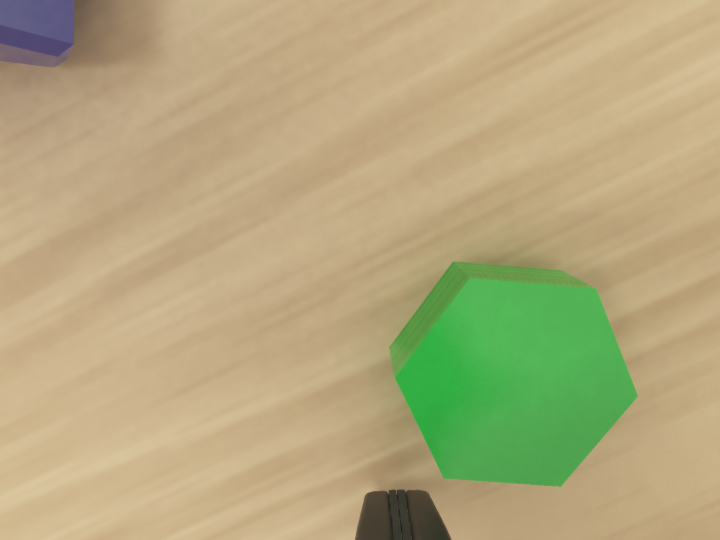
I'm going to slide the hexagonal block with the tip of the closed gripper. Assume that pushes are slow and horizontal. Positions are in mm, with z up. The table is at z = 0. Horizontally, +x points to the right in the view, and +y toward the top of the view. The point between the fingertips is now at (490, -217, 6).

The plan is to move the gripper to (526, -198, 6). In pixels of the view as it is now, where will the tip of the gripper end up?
(520, 437)

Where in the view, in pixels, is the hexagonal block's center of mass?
(504, 370)

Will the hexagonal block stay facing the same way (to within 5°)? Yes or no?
No

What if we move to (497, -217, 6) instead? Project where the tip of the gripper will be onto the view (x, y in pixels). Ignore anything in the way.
(420, 496)

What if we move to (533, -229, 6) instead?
(536, 531)
